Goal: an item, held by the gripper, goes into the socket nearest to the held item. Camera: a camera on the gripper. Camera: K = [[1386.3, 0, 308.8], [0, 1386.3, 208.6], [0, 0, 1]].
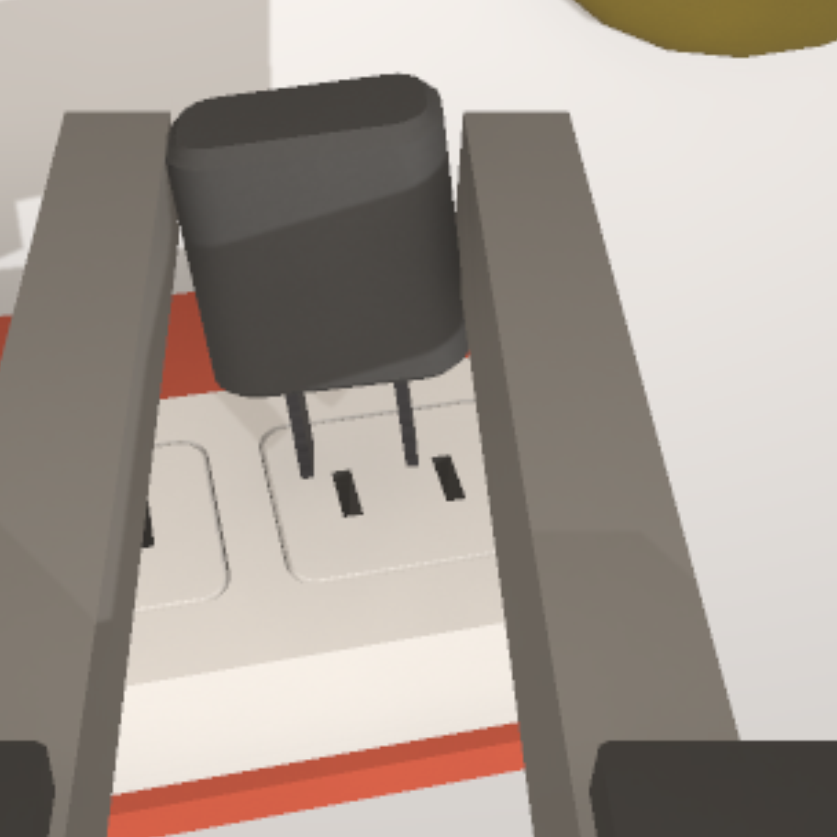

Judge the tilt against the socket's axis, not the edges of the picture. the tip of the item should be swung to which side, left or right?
left

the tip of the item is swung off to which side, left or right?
right

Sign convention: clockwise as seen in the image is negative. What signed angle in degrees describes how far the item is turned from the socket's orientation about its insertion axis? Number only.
-11

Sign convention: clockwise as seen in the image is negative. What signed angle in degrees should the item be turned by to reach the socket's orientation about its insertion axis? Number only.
11

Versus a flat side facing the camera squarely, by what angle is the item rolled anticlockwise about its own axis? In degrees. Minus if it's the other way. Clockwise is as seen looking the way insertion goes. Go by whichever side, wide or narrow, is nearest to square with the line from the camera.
-5

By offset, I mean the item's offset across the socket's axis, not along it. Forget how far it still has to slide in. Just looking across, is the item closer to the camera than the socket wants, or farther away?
farther away

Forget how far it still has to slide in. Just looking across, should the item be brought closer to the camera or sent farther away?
closer

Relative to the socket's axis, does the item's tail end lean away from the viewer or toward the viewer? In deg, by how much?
away, 7°

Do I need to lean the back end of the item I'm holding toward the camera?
Yes.
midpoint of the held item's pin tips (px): [359, 457]
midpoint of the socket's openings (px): [398, 485]
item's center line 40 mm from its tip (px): [311, 171]
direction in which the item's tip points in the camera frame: [0.15, 0.86, 0.49]
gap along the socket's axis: 2.4 mm
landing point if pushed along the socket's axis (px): [359, 471]
